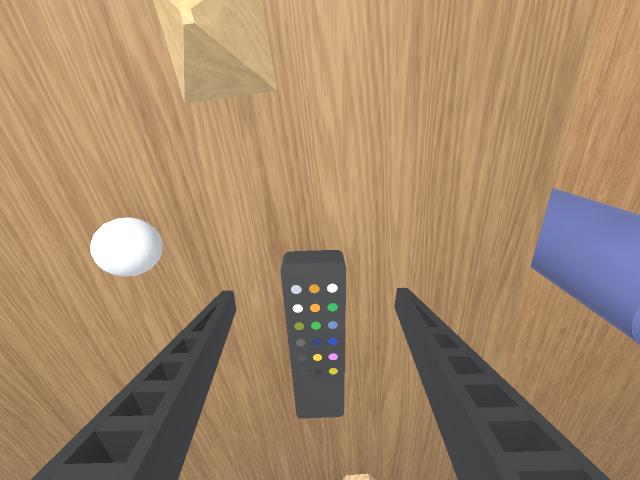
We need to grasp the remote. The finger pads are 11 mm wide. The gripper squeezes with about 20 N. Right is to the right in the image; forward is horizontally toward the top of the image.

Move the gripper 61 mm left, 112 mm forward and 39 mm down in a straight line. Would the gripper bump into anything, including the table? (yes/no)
no
